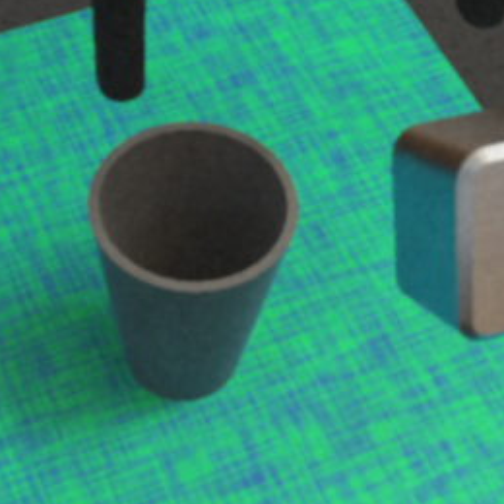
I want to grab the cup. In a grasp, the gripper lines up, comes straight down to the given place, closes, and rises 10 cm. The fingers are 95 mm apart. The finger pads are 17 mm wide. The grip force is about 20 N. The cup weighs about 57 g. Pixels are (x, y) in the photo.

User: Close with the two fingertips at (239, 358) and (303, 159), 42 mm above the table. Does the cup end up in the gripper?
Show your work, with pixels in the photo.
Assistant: Way in: a finger hits the cup at (248, 275).
Answer: No.
